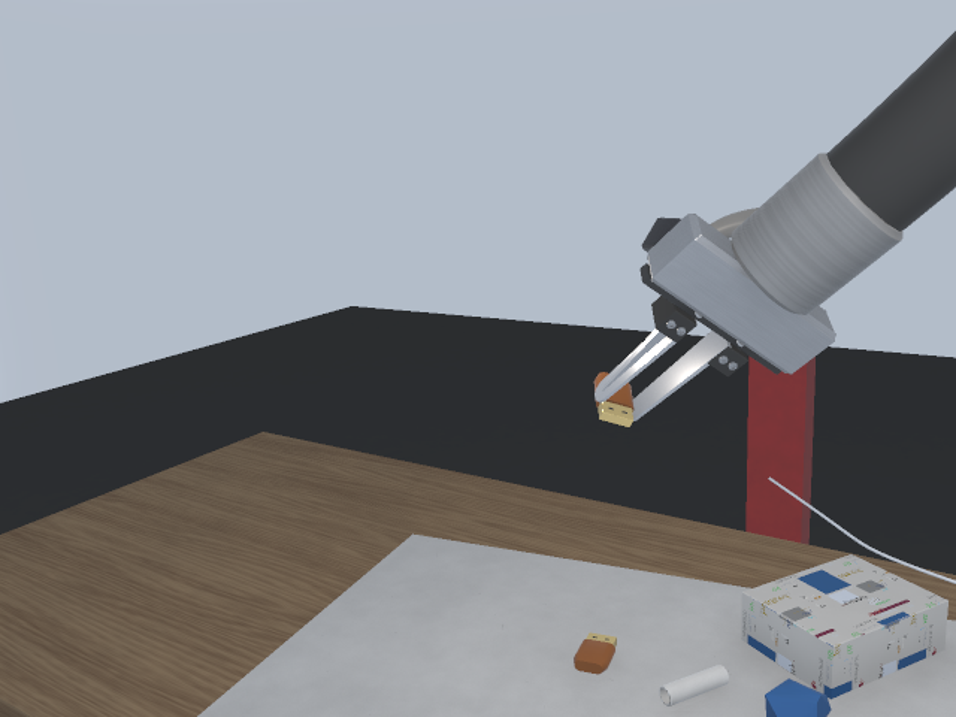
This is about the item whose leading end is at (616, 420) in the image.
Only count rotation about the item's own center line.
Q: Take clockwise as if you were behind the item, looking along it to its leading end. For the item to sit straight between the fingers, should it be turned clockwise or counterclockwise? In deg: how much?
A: counterclockwise, 18°
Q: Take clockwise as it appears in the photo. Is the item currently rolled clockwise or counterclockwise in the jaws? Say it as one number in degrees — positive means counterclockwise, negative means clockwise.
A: +18
